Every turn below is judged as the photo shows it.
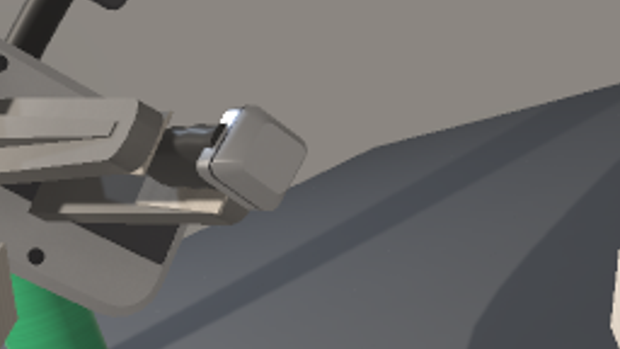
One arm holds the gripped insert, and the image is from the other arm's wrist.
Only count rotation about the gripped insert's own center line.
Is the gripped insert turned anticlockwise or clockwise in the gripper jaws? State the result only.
Clockwise
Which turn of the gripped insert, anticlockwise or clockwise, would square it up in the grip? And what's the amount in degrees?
Anticlockwise, 7°
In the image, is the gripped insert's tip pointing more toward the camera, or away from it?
Toward
